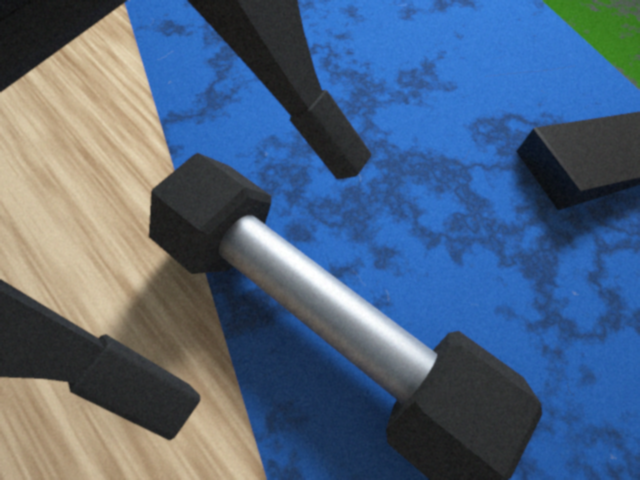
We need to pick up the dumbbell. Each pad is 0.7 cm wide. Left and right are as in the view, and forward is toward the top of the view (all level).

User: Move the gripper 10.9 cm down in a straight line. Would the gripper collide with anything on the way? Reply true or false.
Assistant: true
